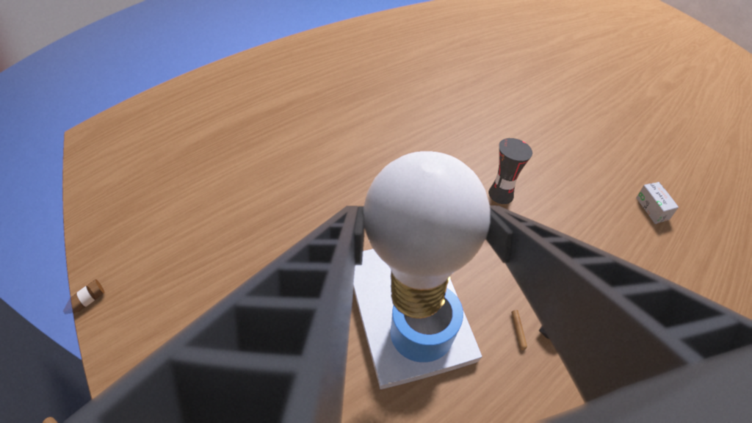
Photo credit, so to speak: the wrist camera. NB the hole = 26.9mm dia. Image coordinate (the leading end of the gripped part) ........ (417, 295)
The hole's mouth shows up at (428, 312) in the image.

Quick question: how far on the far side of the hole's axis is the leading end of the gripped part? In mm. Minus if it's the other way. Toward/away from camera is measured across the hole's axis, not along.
-6.9
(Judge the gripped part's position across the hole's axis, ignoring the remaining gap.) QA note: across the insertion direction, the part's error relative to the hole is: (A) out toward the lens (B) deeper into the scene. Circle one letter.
A
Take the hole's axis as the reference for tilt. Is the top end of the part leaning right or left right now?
Left
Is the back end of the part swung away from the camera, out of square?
Yes
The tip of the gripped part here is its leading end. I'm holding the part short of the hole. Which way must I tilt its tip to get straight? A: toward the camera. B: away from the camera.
B
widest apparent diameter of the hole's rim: 50 px
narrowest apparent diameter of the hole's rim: 44 px
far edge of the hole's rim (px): (432, 291)
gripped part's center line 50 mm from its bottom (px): (425, 223)
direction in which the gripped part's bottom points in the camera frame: [0.03, 0.70, 0.71]
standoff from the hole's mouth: 27.6 mm
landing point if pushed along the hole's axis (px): (412, 320)
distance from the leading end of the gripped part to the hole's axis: 9.9 mm
